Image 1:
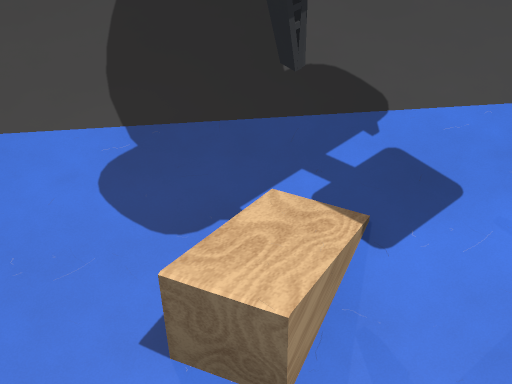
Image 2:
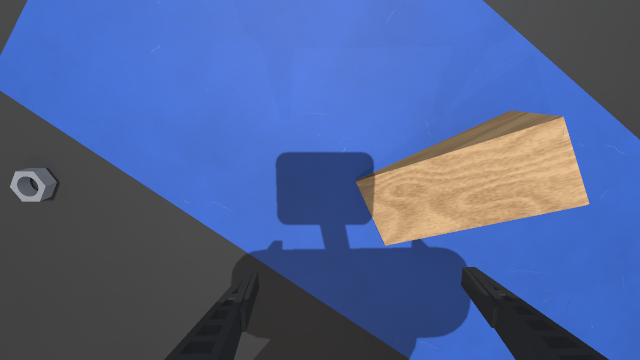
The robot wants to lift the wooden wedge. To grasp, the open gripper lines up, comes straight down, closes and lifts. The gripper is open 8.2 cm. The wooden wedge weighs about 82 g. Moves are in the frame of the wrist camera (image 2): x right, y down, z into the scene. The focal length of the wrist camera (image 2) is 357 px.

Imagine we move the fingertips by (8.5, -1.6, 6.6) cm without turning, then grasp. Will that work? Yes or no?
No

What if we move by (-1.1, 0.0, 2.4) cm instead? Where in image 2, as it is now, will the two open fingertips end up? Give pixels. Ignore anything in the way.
(244, 265) and (418, 262)

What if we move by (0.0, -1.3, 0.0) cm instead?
(258, 246) and (461, 243)

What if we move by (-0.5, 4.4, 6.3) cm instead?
(268, 323) and (409, 321)

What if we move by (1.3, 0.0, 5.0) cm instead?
(298, 253) and (449, 251)
